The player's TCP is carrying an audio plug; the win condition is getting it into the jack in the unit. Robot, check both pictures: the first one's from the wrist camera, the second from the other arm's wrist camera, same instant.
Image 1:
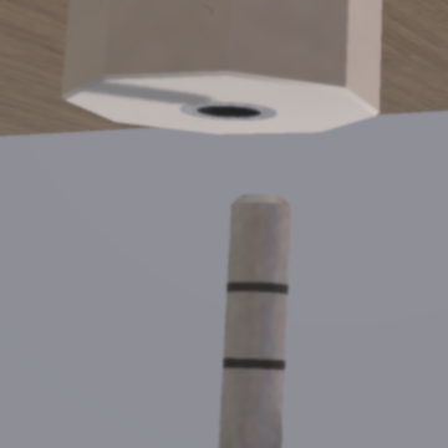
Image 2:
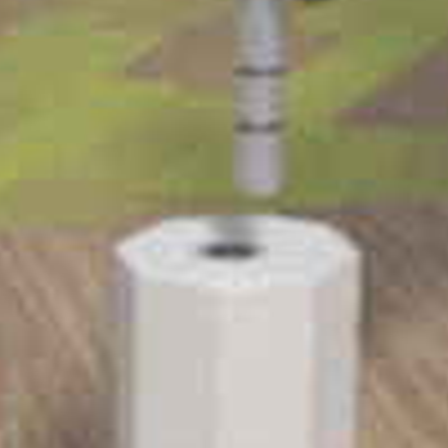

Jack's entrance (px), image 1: (228, 111)
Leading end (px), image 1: (261, 196)
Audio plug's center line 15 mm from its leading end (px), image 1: (254, 344)
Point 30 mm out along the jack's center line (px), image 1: (213, 401)
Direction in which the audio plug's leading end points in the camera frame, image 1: [0.03, -0.96, 0.28]
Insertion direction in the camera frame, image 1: [0.03, -0.96, 0.28]
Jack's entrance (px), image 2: (229, 251)
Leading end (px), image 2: (258, 190)
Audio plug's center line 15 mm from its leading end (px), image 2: (260, 82)
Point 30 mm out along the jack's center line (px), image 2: (232, 37)
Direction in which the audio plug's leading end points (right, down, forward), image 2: [0.06, 0.92, 0.39]
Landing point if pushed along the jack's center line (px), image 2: (257, 255)
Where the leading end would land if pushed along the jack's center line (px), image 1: (265, 110)
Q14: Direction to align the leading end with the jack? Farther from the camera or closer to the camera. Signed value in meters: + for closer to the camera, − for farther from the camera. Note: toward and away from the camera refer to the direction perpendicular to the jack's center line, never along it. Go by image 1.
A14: -0.0017
